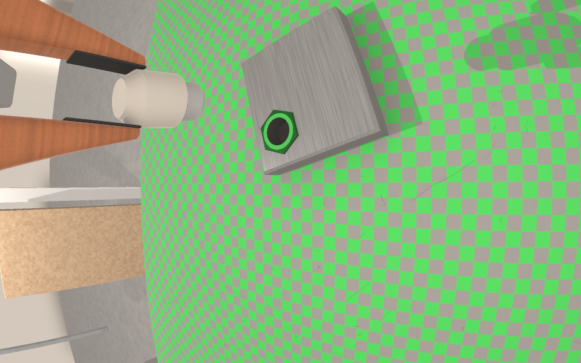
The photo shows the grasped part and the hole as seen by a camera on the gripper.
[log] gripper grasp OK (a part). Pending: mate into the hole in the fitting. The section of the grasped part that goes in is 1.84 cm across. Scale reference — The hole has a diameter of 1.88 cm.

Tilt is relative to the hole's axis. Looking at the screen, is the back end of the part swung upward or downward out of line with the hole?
downward
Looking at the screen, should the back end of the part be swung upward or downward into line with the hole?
upward
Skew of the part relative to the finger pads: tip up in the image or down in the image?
up
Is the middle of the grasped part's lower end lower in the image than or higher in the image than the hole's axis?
higher
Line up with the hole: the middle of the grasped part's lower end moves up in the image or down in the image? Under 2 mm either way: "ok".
down
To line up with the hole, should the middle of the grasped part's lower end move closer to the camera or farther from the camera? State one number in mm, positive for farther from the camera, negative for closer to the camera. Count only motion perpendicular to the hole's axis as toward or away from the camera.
3.3
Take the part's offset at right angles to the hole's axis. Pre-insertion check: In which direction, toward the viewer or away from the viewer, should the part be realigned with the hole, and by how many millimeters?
Away from the viewer, 3.3 mm
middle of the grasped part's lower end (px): (196, 102)
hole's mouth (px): (277, 131)
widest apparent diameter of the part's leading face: 26 px
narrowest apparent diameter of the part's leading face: 15 px
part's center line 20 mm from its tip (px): (161, 100)
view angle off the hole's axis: 38°
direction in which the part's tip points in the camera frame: [0.59, -0.11, 0.80]
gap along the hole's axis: 71.7 mm
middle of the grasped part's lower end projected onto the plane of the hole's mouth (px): (283, 123)
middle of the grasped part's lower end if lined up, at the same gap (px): (189, 113)
